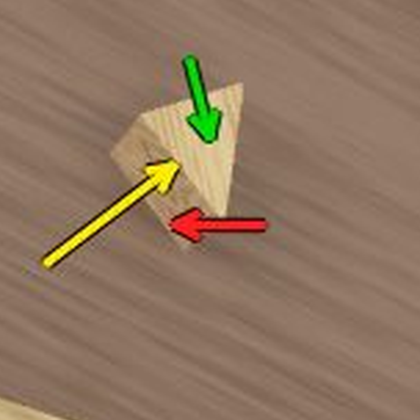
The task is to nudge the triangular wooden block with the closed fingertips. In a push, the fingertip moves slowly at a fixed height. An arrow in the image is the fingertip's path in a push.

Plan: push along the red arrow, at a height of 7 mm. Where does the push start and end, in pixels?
From (262, 225) to (175, 224)

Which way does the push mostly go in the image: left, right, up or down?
left

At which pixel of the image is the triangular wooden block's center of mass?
(182, 159)

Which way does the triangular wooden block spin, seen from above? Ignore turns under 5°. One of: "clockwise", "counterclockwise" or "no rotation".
clockwise
